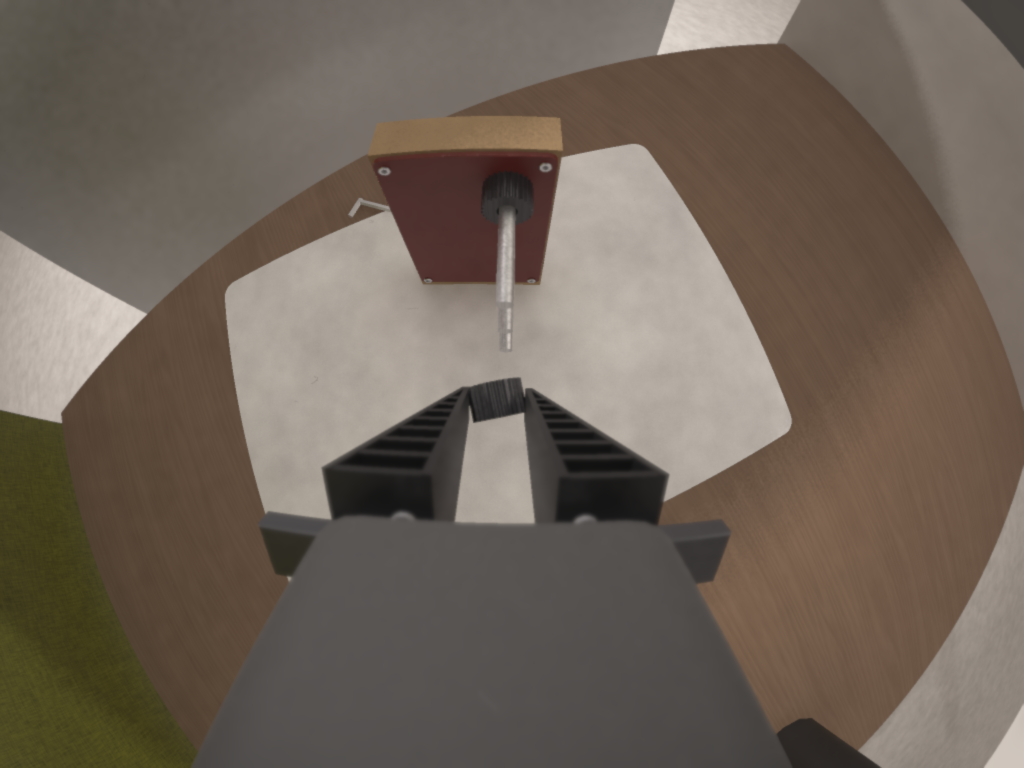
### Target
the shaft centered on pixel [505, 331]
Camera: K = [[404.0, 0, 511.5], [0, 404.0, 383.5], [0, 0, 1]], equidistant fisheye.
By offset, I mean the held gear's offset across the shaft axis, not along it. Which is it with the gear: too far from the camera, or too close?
Too close to the camera, 14.1 mm.
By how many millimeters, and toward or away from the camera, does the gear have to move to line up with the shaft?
14.1 mm away from the camera.
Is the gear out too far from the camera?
No
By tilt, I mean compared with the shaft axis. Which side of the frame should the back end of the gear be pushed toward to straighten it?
Left
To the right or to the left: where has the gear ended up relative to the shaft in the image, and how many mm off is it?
To the left, 4.8 mm
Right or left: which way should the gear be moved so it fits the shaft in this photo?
right
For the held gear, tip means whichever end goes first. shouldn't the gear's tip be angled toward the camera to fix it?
no
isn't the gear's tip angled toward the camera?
yes
